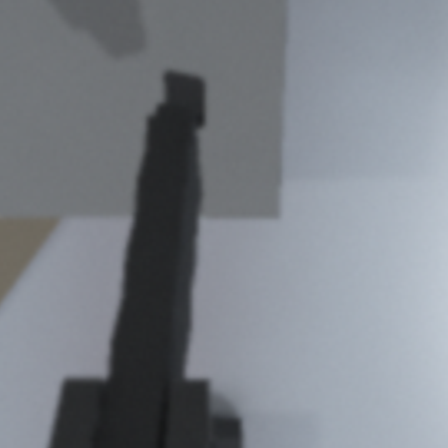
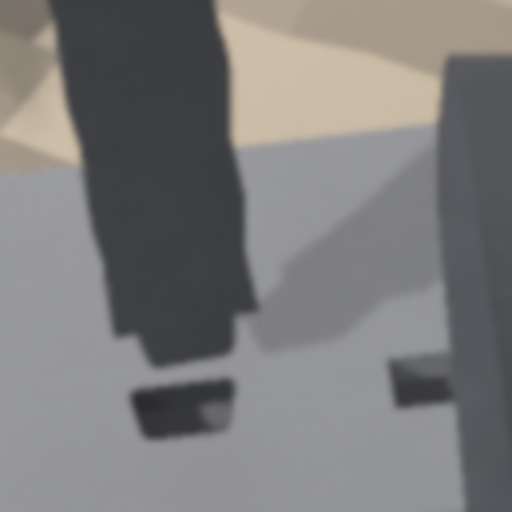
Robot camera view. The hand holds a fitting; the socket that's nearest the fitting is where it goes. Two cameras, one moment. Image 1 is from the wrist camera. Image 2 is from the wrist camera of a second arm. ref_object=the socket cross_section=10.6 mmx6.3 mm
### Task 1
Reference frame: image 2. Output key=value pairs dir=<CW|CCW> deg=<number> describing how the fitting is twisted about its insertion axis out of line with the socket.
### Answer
dir=CCW deg=4
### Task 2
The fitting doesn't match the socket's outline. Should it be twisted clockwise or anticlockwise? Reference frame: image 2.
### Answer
clockwise
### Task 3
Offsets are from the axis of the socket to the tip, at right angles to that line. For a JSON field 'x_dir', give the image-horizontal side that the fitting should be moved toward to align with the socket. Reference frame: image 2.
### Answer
left
